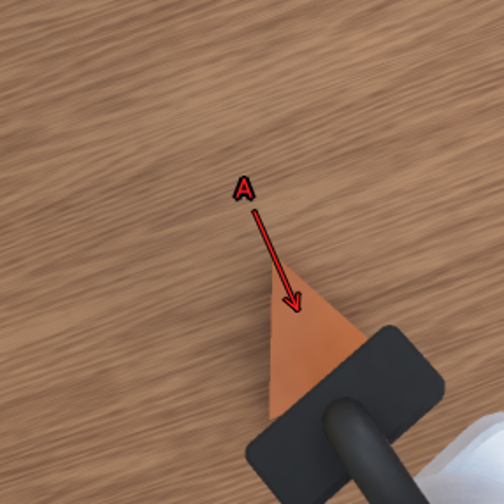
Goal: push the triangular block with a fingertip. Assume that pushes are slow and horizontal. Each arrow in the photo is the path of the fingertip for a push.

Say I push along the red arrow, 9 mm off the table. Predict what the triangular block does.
It slides along with almost no turn.

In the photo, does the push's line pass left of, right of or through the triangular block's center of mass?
Through it

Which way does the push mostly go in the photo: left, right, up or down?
down
